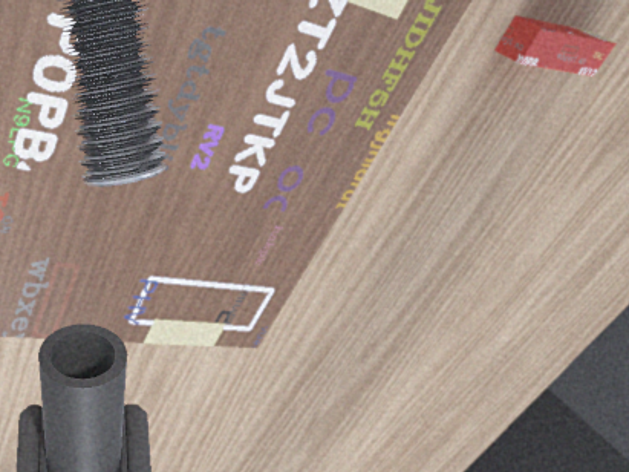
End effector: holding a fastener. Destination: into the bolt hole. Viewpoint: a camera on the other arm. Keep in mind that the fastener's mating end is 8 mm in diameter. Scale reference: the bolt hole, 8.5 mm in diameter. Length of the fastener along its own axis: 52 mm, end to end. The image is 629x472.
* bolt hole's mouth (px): [82, 354]
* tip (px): [124, 176]
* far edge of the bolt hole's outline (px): [83, 332]
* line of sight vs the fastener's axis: 81 degrees
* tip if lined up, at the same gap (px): [81, 145]
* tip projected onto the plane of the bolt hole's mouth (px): [114, 385]

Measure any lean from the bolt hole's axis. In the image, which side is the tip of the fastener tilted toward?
Right

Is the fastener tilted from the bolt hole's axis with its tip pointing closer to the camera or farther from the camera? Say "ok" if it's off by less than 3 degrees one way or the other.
closer

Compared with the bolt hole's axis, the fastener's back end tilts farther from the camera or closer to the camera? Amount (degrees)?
farther, 23 degrees

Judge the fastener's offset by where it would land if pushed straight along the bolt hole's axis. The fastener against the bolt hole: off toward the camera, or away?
toward the camera
